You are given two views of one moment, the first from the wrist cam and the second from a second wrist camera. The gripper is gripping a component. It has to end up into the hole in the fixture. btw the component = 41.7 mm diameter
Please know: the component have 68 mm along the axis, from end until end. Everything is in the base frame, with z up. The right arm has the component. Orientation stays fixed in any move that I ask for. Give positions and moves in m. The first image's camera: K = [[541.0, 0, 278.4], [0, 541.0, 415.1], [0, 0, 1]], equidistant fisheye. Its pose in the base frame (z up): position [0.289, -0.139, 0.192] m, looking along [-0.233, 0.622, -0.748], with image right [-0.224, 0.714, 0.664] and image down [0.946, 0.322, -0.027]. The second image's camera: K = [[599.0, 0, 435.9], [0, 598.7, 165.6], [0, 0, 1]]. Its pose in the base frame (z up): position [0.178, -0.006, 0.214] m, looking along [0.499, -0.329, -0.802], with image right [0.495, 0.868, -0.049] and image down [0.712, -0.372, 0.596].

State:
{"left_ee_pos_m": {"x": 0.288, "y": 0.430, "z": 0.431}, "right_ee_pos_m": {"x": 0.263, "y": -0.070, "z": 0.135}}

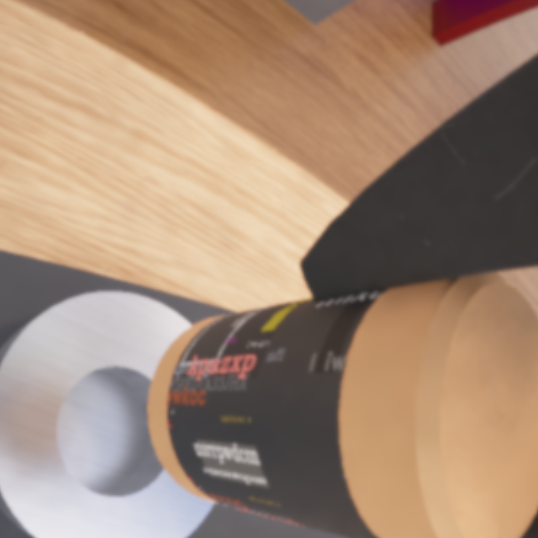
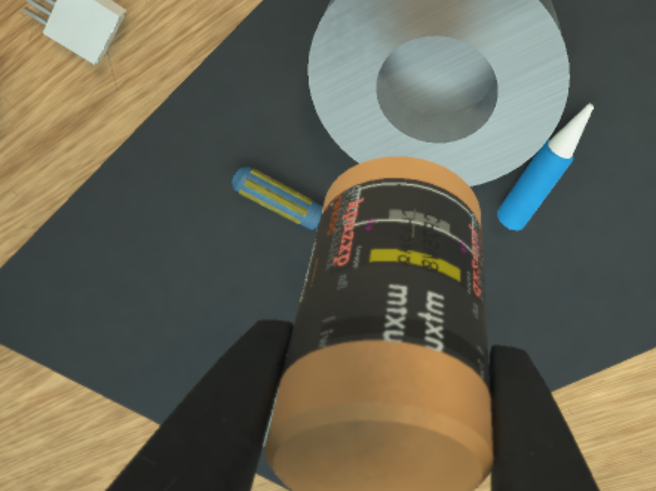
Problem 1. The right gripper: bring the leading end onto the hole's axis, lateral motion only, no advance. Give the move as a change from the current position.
{"x": 0.004, "y": 0.005, "z": 0.000}
